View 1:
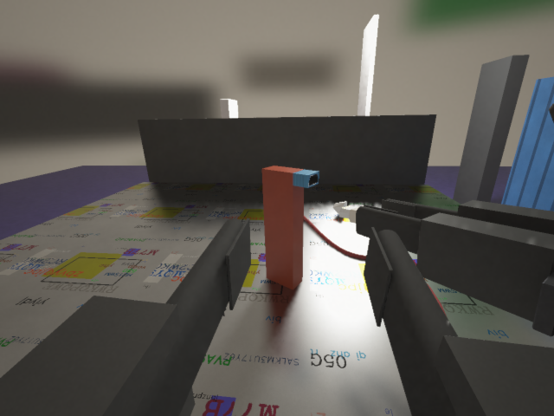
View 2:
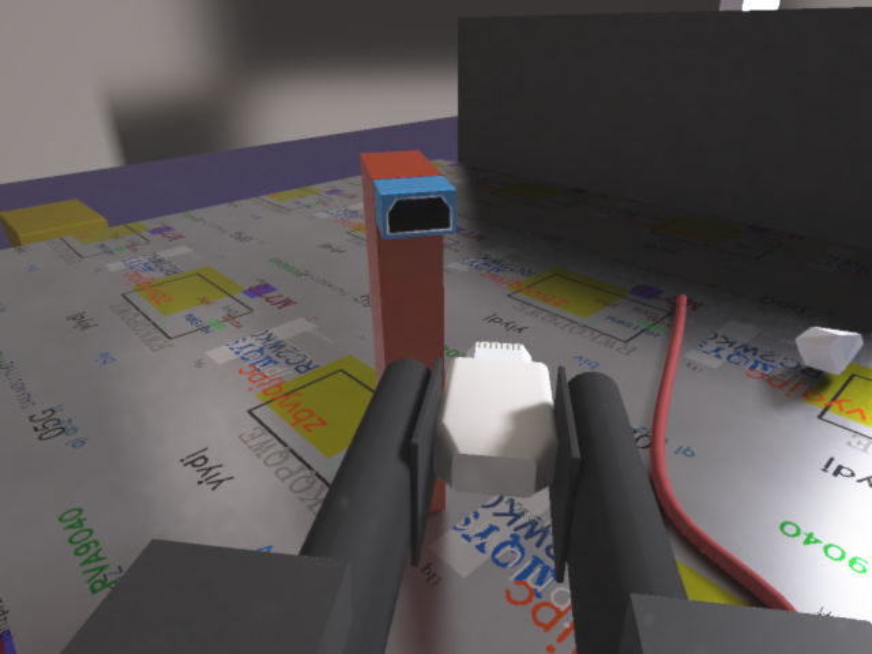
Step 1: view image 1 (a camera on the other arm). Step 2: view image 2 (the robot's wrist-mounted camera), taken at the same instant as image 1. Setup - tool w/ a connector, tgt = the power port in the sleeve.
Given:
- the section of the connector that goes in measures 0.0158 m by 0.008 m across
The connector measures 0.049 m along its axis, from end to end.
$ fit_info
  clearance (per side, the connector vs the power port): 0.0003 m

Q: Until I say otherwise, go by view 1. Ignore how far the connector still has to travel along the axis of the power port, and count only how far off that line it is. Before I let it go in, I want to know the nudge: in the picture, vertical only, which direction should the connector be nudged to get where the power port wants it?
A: Up
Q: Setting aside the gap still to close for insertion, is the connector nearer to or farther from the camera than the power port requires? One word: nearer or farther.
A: farther
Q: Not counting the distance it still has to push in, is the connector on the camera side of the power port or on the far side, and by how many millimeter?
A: On the far side, 22.7 mm.
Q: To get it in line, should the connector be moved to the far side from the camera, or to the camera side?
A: To the camera side, 22.7 mm.
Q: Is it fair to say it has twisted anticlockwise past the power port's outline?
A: No
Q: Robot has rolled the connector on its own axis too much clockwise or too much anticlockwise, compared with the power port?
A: clockwise
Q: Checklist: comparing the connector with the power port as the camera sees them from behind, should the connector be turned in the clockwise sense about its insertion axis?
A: No
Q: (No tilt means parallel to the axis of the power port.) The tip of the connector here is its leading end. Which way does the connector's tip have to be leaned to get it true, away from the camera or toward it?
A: Toward
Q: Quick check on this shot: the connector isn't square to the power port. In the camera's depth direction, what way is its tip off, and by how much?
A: Away from the camera, 19.9°
